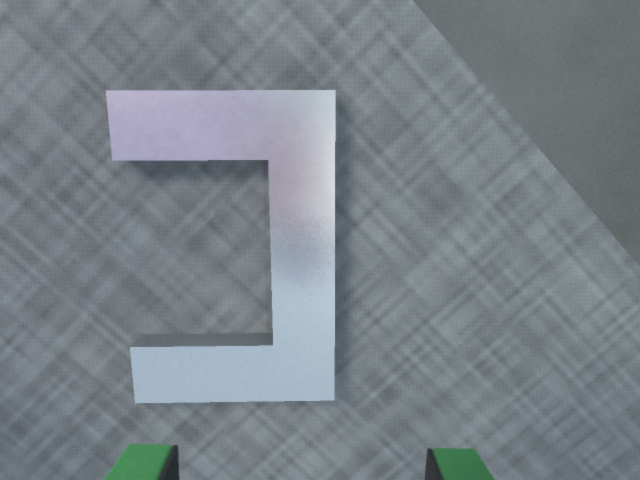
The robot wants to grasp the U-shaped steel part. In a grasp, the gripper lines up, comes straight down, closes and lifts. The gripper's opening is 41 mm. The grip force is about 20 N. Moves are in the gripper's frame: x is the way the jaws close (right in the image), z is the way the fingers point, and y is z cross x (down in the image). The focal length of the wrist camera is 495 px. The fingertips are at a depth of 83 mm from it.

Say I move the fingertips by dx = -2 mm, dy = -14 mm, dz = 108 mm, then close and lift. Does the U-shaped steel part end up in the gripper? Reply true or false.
true
